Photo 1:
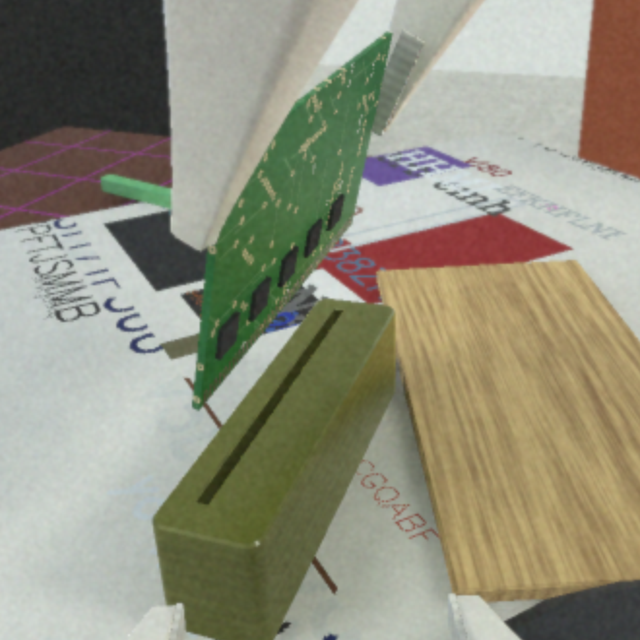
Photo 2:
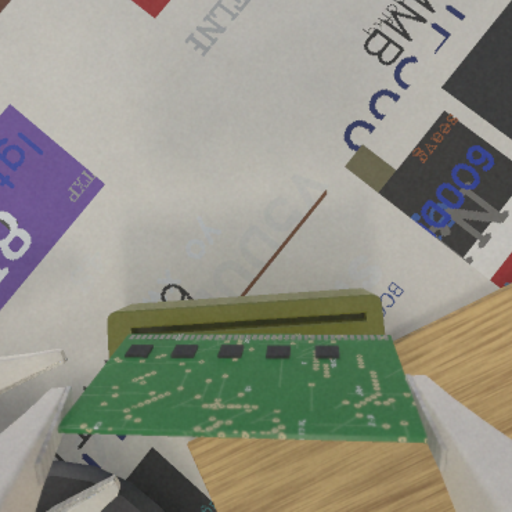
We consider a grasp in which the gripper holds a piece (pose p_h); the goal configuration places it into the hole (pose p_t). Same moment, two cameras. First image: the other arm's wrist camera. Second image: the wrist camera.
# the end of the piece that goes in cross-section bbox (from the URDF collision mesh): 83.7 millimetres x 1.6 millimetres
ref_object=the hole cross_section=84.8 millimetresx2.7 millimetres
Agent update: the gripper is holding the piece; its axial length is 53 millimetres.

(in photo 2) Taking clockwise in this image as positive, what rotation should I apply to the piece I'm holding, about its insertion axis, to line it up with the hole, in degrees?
-2.4°
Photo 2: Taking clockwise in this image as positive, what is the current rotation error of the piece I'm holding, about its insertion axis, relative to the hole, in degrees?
+2.4°
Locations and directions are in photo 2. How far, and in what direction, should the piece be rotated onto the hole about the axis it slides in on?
2.4 degrees counterclockwise
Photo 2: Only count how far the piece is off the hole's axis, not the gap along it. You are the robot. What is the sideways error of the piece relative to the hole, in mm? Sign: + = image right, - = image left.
+3.5 mm
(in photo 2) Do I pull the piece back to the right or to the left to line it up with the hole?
left
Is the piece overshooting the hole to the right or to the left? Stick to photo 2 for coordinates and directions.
right
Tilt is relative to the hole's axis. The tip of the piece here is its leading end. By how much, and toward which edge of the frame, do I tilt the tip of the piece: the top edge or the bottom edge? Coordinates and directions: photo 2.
14.3° toward the bottom edge
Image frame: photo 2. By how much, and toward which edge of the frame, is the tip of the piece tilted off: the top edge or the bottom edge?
14.3° toward the top edge
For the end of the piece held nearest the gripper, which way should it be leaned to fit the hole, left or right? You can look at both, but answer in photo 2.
right
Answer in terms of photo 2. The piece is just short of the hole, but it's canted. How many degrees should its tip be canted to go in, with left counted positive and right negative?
+3.8°
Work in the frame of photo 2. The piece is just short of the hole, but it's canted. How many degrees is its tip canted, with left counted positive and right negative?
-3.8°
